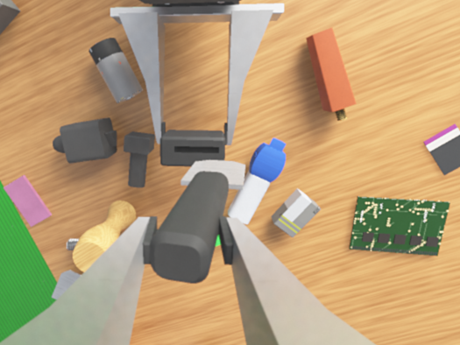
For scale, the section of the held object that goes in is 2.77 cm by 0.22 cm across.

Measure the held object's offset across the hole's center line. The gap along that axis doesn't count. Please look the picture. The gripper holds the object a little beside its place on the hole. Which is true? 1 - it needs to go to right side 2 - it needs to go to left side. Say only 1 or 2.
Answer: 2

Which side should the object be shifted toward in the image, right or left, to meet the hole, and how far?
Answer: Left, 15.6 mm

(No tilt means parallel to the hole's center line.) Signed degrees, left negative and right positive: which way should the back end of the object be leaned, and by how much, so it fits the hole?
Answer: +8°

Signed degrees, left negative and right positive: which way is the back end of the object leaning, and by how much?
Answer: -8°

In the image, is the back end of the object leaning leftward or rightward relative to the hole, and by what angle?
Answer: Leftward, 8°

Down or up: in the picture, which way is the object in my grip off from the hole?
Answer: down

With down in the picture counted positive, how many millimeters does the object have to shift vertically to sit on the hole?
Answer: -1.9 mm
